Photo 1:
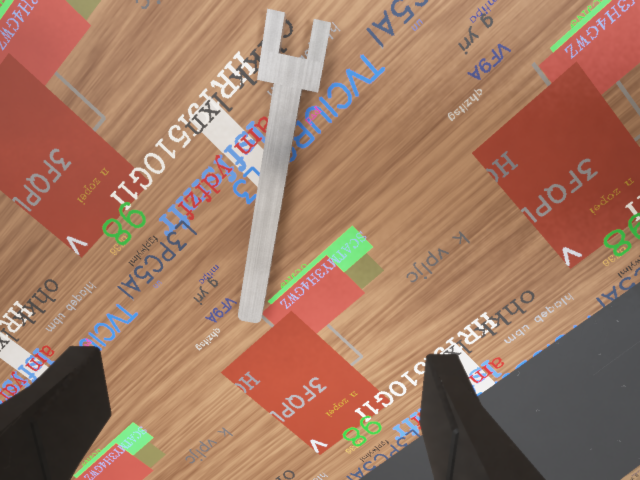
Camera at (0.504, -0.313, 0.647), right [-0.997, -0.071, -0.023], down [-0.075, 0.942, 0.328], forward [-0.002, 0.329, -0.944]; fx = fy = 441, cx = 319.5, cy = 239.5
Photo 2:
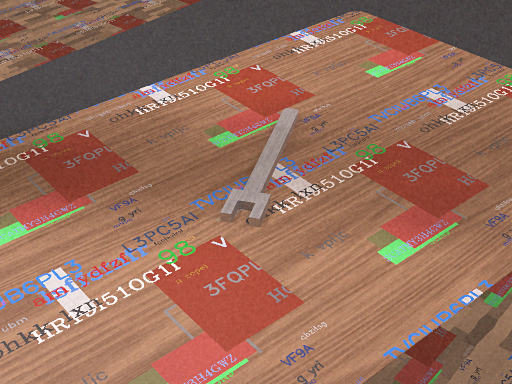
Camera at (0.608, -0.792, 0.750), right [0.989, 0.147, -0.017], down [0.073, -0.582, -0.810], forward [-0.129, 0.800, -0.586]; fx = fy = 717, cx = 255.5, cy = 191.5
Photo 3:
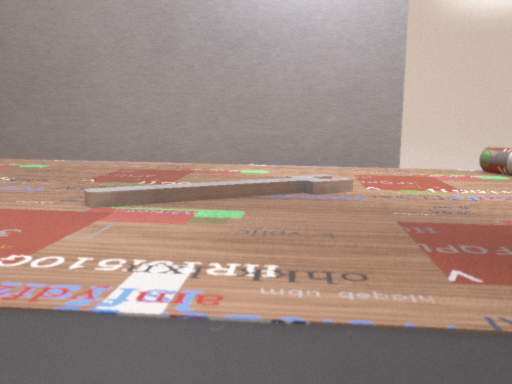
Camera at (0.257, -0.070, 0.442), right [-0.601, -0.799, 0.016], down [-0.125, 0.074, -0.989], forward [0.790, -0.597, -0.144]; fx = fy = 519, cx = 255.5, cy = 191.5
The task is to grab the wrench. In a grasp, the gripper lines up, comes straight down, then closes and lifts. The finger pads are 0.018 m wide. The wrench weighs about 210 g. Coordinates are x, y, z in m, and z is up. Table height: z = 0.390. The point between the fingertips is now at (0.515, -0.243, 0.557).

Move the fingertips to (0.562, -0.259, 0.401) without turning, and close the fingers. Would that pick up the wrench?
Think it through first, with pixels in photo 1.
Open fingertips: (152, 178) and (288, 180)
Their height above the table: 0.011 m
Way in: clear.
Between the pads: nothing. They close 0.002 m short of it.
Answer: No.
